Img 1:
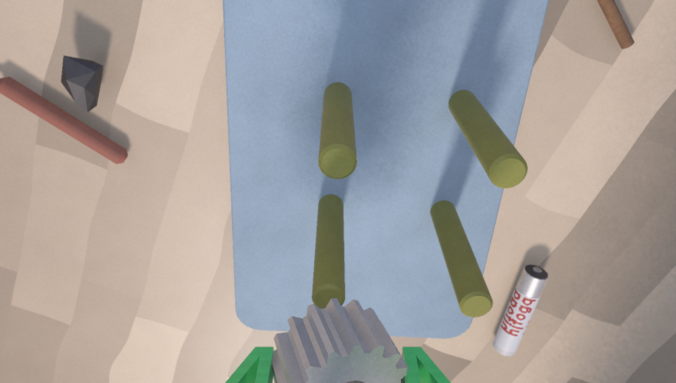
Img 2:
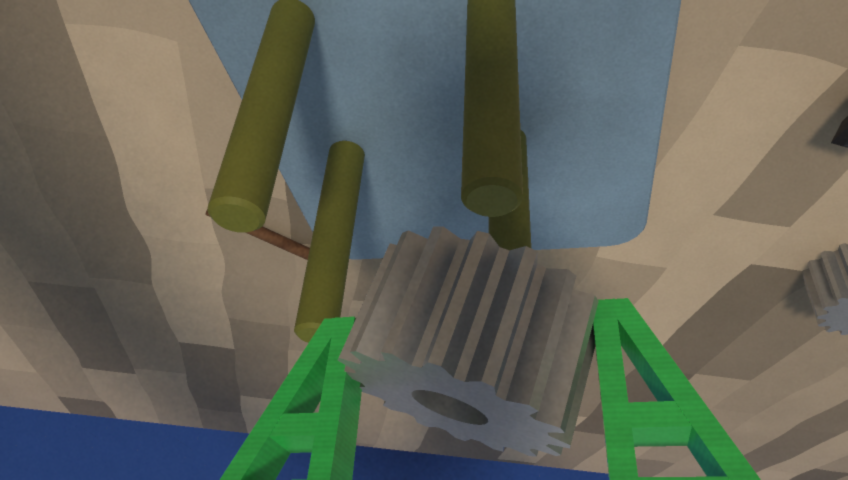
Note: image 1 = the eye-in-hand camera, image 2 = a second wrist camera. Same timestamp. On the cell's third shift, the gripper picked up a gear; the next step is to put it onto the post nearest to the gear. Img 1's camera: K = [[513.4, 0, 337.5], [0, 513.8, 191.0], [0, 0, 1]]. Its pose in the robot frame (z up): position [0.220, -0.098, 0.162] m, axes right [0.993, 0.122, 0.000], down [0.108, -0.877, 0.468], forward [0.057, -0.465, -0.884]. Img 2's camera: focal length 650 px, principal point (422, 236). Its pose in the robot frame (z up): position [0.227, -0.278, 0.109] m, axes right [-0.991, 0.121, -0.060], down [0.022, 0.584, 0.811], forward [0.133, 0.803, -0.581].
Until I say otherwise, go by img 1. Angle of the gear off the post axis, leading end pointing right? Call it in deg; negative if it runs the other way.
-18
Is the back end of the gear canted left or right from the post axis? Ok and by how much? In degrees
18° right
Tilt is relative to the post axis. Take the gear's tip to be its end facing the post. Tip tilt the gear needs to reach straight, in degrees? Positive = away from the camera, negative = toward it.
-3°
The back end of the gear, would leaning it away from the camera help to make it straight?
Yes
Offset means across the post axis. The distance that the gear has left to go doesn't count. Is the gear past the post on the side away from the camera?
Yes
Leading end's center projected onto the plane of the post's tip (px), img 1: (328, 303)
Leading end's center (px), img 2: (489, 290)
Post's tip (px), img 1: (328, 299)
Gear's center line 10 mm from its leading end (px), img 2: (467, 354)
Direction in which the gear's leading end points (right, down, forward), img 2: [0.35, -0.82, 0.45]
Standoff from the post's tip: 18 mm
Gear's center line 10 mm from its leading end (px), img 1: (339, 374)
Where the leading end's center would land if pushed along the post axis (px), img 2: (489, 195)
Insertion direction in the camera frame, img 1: [0.00, -0.47, 0.88]
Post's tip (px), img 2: (491, 201)
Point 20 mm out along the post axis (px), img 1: (327, 349)
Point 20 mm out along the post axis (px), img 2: (492, 311)
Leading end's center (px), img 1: (327, 347)
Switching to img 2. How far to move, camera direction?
2 mm away from the camera.
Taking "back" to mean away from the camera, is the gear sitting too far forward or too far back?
too far forward
